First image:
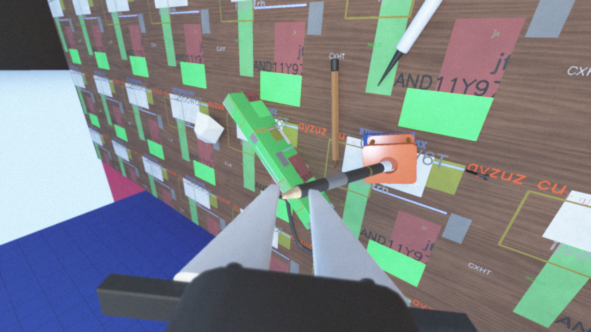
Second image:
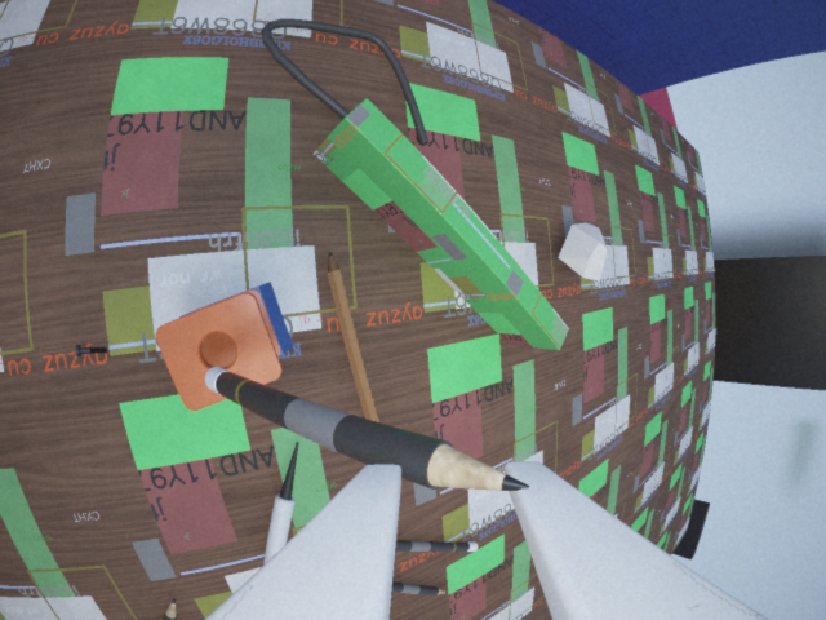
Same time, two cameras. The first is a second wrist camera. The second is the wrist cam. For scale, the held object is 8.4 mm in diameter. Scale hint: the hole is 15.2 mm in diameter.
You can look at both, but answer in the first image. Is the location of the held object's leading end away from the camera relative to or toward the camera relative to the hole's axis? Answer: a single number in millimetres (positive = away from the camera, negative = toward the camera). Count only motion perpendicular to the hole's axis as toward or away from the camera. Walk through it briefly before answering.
The first image: leading end at (387, 165), hole at (388, 165)
The second image: leading end at (215, 378), hole at (217, 351)
Let g be the gap along the axis, d the offset away from the first image's camera, and s the offset to the right in the first image
s ≈ -0.2 mm
In the first image it looks -0.1 mm out along the axis: 0.33 g + 0.95 d = -0.1
In the second image it looks 7.8 mm out along the axis: 0.25 g - 0.6 d + 0.76 s = 7.8
Solving: g = 17.2 mm, d = -6.1 mm
So: -6.1
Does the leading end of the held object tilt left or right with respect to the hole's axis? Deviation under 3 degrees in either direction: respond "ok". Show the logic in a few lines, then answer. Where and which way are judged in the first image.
Leading end at (387, 165)
50 mm back along its center line: (346, 177)
If it were straight, that would be at (384, 190)
The difference has a component of 39.6 px left
At about 1.56 px/mm, that's 39.6 / 1.56 = 25.4 mm
Its tail end leans asin(25.4 / 50) = 31° that way, so its leading end points right
So: right
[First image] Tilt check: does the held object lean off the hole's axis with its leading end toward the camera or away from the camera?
away
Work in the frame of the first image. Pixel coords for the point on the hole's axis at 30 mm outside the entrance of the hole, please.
(386, 178)
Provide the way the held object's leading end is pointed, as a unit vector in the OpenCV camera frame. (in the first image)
[0.80, -0.17, 0.57]
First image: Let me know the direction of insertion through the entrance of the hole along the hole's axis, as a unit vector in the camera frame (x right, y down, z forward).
[0.39, -0.32, 0.86]
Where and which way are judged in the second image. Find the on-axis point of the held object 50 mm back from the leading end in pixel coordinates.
(290, 412)
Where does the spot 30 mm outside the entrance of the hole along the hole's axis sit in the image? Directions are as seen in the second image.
(203, 370)
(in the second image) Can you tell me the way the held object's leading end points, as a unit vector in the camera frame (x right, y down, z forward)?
[-0.80, -0.02, 0.60]
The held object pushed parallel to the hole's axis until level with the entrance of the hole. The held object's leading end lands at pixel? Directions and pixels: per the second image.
(221, 366)
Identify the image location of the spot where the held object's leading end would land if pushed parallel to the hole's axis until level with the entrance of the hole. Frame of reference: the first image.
(388, 159)
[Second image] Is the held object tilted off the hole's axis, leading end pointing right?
no
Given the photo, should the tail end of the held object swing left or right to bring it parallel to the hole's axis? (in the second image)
left
